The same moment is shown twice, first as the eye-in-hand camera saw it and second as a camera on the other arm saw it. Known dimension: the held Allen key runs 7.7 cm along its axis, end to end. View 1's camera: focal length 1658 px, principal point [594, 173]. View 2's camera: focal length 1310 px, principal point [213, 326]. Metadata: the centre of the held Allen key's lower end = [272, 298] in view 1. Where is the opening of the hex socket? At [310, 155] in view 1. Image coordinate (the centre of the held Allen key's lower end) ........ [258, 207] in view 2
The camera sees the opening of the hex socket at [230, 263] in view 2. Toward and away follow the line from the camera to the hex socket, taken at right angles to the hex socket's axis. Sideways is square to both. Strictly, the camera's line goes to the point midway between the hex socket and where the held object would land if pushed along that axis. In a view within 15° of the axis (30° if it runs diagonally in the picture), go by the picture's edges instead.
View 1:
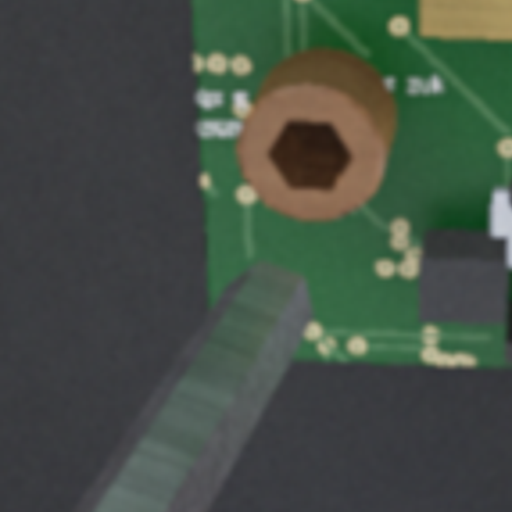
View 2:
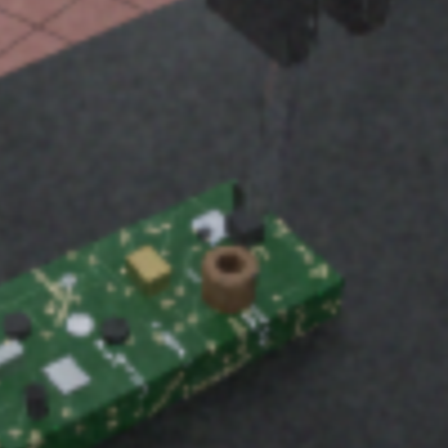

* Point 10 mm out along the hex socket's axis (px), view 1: [290, 204]
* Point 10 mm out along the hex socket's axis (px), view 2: [233, 231]
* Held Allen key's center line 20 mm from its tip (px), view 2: [272, 141]
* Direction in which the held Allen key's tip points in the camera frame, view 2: [-0.11, 0.61, 0.79]
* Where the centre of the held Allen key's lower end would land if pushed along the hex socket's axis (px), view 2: [253, 255]
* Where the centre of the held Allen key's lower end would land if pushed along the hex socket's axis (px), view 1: [302, 218]

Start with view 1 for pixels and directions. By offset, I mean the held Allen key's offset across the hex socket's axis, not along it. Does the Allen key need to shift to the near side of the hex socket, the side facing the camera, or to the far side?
near

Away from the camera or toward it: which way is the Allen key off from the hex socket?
away

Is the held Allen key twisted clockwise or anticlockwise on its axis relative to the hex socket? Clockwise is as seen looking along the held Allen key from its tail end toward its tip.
Clockwise

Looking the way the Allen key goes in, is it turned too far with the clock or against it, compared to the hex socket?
With it

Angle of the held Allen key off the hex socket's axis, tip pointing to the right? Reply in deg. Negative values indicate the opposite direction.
6

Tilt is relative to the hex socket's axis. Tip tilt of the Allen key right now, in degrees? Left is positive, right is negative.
-6°

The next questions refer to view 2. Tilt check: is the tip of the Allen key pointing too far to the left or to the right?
left

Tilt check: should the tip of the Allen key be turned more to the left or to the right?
right
